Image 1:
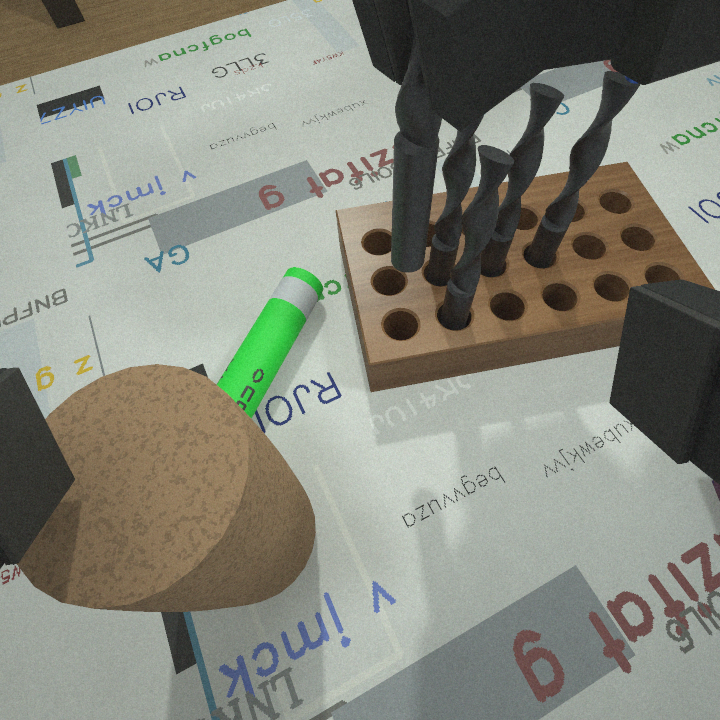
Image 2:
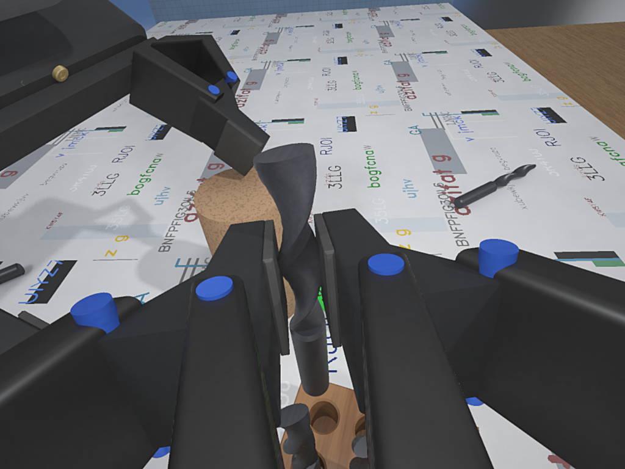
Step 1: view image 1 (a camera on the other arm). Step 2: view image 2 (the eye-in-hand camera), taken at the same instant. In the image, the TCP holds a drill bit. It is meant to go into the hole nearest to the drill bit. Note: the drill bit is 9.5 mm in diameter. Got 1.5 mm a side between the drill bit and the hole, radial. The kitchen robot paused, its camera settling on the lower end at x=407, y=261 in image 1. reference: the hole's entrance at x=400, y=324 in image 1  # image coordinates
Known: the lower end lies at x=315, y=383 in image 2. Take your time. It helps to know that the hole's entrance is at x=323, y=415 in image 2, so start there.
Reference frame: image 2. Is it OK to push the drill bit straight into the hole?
No. Shift the drill bit 1 mm to the right. Then push it straight in.
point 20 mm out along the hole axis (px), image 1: x=403, y=290
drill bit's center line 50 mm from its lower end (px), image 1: x=420, y=87
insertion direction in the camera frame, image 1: [0.04, 0.46, 0.88]
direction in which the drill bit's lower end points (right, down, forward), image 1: [0.04, 0.46, 0.89]
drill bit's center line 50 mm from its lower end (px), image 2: x=304, y=299
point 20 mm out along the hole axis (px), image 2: x=321, y=399
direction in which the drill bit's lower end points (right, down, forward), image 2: [0.06, 0.70, 0.71]
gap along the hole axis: 35 mm
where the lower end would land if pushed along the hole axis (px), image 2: x=320, y=415
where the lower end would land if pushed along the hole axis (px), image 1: x=402, y=327

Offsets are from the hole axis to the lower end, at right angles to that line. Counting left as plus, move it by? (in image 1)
1 mm

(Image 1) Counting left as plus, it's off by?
-1 mm
